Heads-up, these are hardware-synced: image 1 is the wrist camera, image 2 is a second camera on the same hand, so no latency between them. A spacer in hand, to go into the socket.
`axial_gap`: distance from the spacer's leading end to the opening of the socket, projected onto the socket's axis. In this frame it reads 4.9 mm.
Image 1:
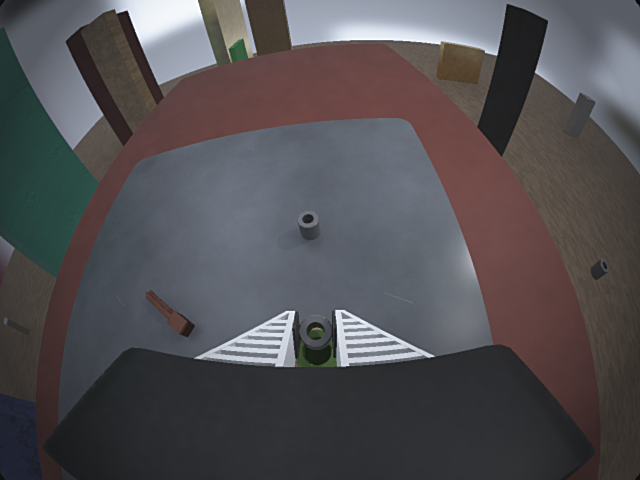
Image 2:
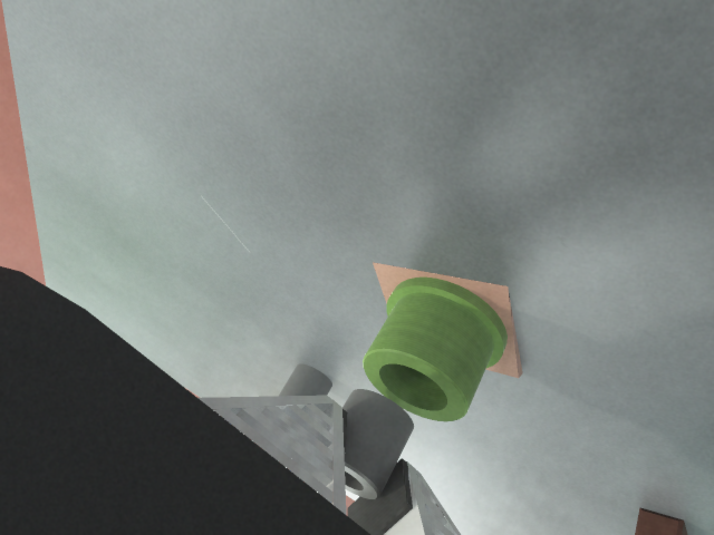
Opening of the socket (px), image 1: (317, 350)
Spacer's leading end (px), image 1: (316, 335)
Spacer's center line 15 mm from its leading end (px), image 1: (315, 331)
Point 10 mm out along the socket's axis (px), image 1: (316, 349)
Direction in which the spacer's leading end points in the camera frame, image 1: [0.02, 0.50, 0.87]
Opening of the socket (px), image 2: (412, 387)
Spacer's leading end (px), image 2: (381, 411)
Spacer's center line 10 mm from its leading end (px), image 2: (358, 452)
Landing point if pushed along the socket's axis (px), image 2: (391, 392)
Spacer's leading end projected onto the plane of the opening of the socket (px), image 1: (317, 336)
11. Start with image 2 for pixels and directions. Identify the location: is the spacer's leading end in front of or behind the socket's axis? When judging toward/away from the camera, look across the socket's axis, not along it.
Behind
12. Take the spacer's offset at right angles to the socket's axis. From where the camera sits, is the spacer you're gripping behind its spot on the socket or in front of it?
Behind
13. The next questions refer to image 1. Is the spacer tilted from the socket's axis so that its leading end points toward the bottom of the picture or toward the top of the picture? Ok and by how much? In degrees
Down, 0.3°
